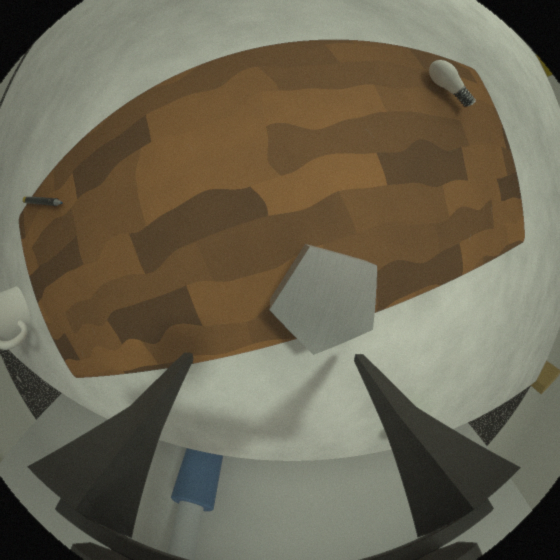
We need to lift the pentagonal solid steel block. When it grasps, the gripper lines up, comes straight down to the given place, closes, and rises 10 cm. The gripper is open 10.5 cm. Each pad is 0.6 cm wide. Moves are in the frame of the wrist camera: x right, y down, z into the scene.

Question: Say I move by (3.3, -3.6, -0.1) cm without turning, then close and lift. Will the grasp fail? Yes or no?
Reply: No

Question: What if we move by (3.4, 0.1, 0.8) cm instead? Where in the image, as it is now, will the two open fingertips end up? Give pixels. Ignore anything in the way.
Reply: (245, 356) and (392, 350)

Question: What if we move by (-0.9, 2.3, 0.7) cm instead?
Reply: (188, 381) and (336, 384)
